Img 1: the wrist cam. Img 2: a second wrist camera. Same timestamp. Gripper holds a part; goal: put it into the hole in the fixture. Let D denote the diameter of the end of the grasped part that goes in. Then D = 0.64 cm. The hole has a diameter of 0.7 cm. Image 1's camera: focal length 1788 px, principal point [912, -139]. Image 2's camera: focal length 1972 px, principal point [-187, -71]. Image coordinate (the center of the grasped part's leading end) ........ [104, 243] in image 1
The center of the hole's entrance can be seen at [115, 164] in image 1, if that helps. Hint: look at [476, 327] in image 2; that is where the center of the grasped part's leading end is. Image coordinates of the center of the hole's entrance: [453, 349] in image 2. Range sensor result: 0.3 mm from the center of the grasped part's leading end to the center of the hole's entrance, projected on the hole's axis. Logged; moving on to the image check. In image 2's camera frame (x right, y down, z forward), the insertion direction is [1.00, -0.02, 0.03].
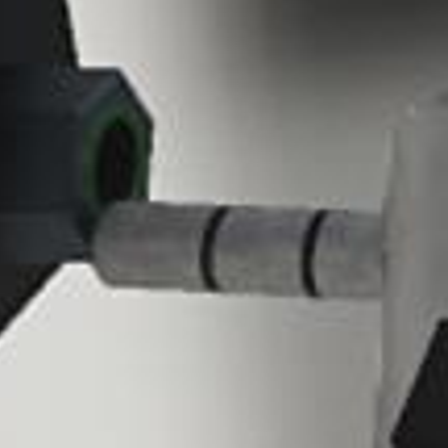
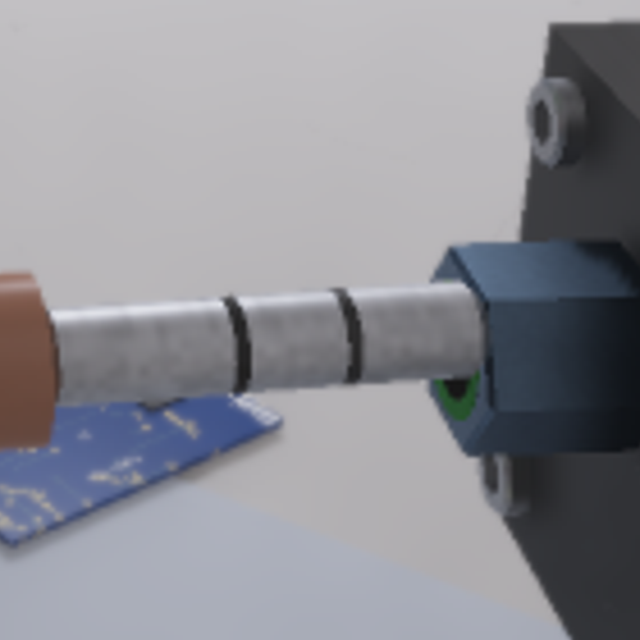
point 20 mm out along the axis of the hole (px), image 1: [378, 166]
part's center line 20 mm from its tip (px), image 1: [365, 255]
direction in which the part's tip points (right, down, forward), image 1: [-0.99, -0.02, 0.10]
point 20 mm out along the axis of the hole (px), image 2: [168, 358]
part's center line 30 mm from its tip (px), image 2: [35, 359]
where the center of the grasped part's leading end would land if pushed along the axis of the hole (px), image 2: [480, 327]
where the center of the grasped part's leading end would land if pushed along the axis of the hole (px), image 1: [100, 243]
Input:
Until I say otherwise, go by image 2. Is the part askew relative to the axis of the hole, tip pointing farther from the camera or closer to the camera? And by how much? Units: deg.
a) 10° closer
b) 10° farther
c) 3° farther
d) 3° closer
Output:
c
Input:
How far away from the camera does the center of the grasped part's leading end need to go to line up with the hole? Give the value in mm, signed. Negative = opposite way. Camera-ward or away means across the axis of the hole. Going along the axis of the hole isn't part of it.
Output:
6
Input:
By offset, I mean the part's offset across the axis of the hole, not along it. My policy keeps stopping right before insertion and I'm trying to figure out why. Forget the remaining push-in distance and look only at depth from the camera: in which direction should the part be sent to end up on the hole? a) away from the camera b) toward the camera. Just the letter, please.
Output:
a
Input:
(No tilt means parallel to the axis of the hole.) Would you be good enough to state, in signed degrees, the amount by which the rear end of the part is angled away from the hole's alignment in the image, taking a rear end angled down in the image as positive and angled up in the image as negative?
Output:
+2°
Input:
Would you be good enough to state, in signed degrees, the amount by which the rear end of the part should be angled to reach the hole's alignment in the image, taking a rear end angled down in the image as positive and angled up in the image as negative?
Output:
-2°
